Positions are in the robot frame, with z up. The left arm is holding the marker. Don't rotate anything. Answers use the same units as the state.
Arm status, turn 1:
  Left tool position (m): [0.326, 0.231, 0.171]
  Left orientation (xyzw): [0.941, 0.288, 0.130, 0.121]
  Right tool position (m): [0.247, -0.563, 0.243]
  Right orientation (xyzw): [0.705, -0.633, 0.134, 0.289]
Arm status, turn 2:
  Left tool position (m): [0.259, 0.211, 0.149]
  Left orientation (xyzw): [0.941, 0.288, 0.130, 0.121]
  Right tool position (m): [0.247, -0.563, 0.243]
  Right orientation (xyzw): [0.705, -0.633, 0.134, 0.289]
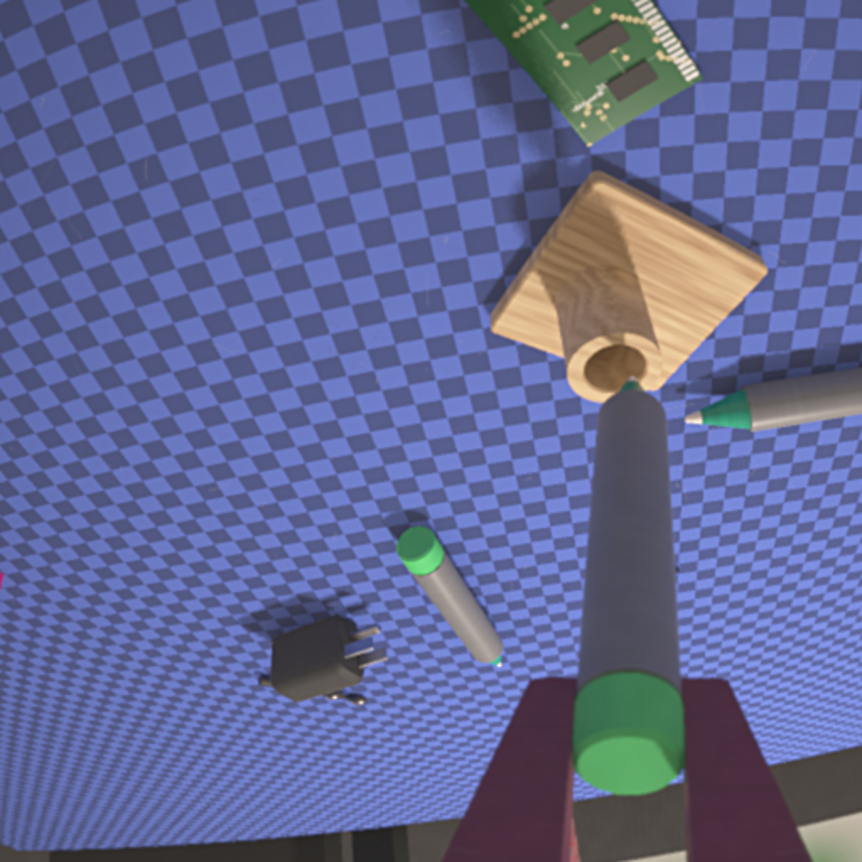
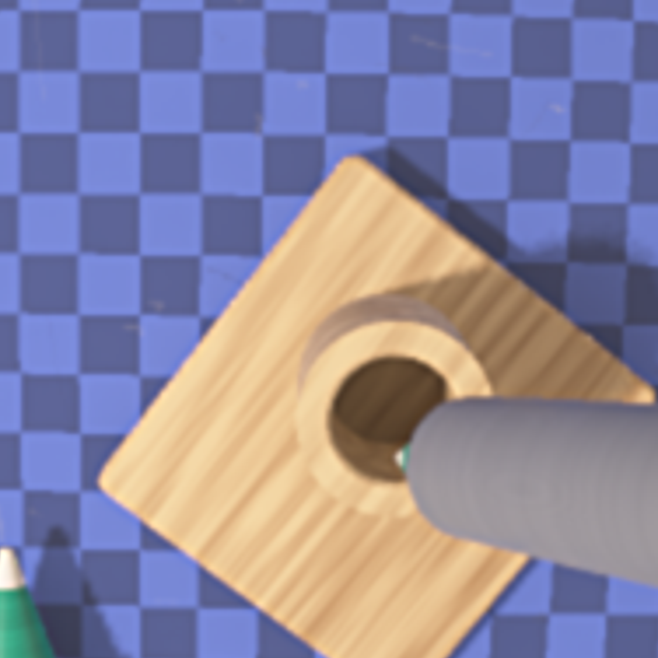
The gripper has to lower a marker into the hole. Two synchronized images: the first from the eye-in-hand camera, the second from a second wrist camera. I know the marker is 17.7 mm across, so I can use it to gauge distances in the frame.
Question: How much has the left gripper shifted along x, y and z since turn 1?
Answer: [-0.067, -0.020, -0.022]
